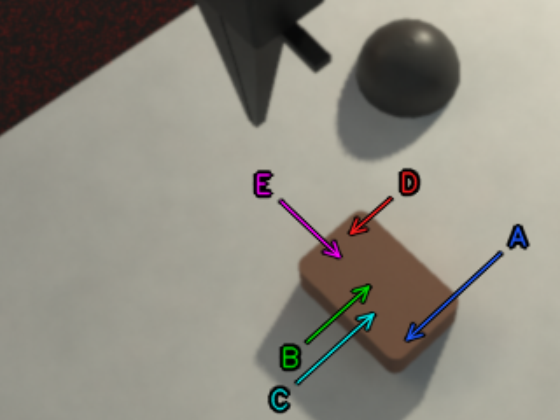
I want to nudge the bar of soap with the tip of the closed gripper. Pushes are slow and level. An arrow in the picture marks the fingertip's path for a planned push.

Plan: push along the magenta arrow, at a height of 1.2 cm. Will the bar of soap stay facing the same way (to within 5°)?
Yes.
